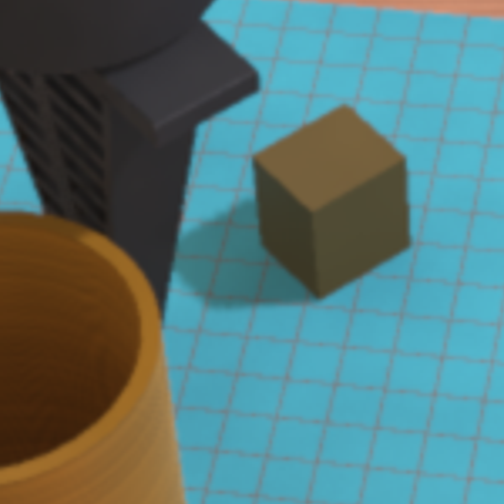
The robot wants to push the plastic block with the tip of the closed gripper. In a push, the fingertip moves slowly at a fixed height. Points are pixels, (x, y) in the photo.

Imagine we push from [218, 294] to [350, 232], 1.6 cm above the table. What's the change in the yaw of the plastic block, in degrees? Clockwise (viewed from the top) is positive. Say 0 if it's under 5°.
-23
